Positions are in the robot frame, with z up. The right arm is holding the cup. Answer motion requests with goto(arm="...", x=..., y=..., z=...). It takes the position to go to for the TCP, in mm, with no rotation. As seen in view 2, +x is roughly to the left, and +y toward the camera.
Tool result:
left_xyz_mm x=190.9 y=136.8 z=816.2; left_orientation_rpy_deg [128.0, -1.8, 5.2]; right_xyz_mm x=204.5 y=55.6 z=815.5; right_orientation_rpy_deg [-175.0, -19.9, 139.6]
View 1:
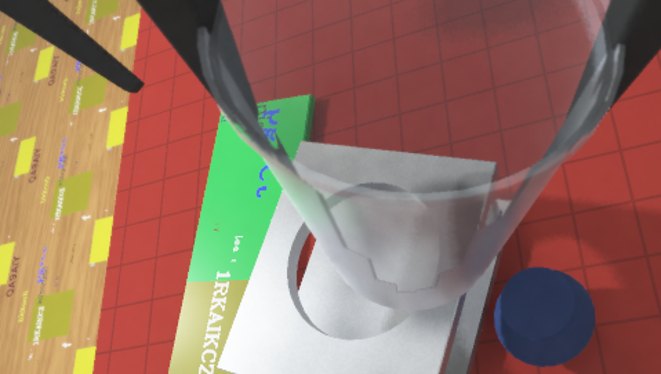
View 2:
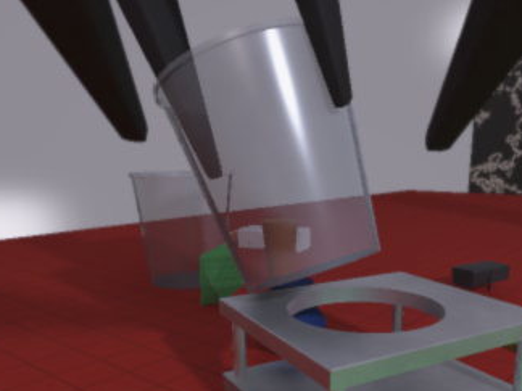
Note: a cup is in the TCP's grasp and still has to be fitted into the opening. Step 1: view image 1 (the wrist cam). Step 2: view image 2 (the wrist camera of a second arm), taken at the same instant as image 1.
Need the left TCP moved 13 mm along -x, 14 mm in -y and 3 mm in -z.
goto(arm="left", x=177.9, y=122.8, z=813.2)
